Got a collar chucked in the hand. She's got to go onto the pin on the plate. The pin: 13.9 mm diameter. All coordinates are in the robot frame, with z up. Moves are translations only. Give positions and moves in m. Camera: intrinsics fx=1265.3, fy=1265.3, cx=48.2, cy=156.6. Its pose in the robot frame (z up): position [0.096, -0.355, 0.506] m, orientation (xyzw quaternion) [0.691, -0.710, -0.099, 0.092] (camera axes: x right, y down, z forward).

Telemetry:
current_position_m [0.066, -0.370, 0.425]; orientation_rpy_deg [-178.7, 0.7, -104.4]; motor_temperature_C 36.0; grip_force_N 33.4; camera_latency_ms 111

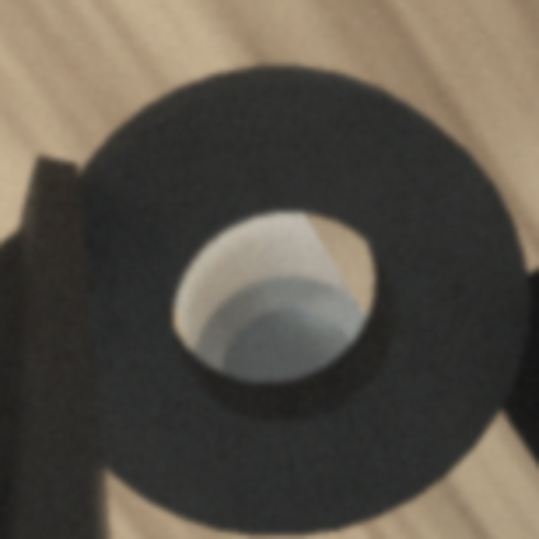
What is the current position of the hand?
[0.066, -0.370, 0.425]
